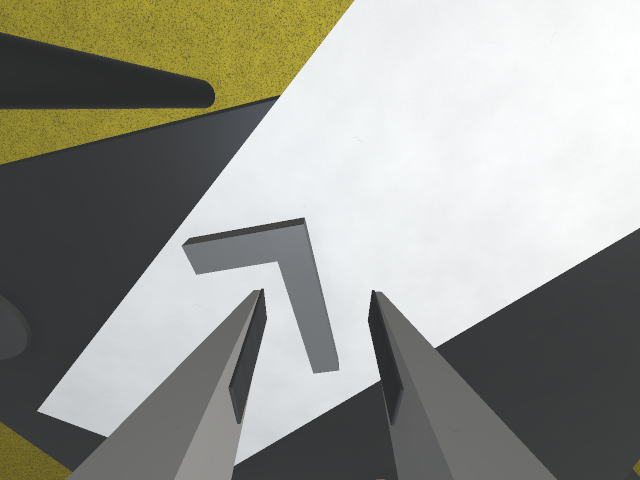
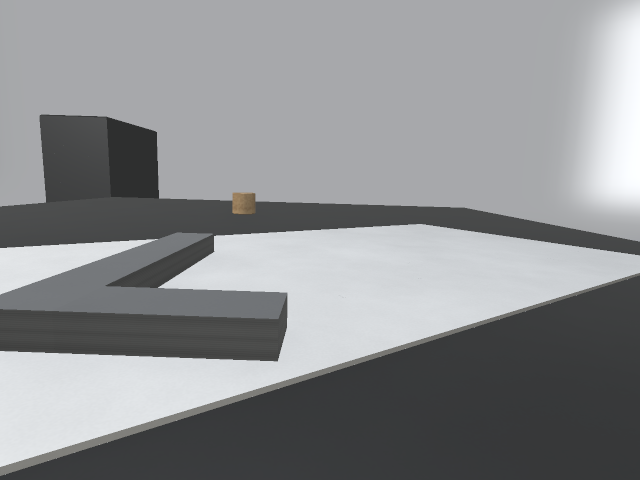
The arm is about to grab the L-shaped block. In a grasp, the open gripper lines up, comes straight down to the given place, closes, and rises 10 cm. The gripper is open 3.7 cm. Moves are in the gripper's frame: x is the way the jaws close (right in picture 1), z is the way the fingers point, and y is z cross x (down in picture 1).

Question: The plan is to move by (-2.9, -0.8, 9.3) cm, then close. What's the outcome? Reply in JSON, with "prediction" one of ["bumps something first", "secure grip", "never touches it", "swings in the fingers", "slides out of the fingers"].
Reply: {"prediction": "never touches it"}

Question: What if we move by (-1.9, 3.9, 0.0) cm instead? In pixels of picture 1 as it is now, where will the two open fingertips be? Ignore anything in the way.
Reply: (228, 373) and (315, 375)

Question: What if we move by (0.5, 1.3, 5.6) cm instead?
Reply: (295, 254) and (359, 255)
